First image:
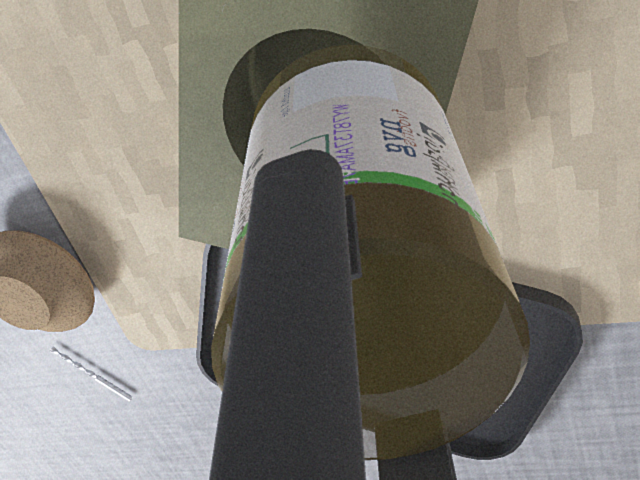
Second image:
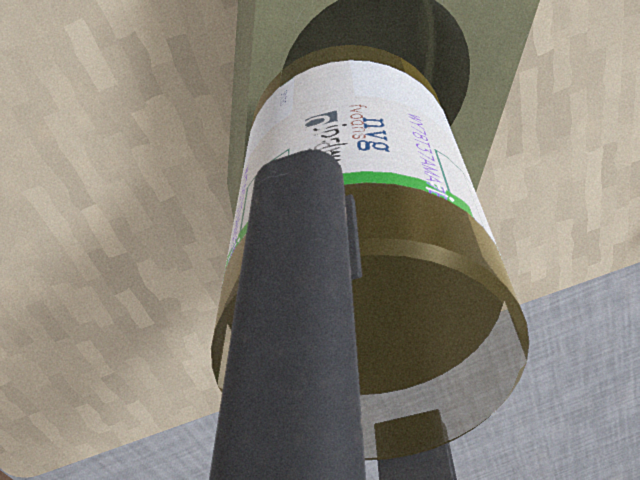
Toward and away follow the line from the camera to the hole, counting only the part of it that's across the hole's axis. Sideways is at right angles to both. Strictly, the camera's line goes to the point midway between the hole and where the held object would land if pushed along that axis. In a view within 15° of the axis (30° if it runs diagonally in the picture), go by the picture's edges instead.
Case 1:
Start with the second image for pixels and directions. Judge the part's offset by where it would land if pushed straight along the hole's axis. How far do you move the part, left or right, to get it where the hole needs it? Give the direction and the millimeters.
16.8 mm right
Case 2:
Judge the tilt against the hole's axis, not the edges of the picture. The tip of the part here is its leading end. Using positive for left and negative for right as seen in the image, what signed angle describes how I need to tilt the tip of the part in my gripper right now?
10°
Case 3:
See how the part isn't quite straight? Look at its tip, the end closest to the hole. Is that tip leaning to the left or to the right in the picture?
Right
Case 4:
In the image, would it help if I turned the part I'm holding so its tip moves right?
No
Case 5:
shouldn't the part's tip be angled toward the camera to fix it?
yes
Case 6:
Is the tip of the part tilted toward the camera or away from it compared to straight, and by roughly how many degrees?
Away from the camera, 6°
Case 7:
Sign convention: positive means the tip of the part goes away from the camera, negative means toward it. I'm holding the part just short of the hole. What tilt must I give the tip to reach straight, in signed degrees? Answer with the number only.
-6
